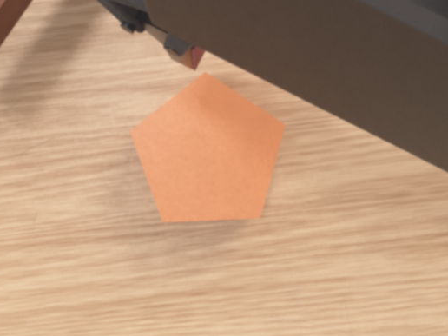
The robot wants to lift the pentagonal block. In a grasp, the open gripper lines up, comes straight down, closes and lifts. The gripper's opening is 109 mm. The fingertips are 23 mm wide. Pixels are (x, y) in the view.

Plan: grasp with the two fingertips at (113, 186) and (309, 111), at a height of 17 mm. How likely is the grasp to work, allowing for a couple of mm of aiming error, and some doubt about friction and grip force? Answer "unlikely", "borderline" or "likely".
borderline
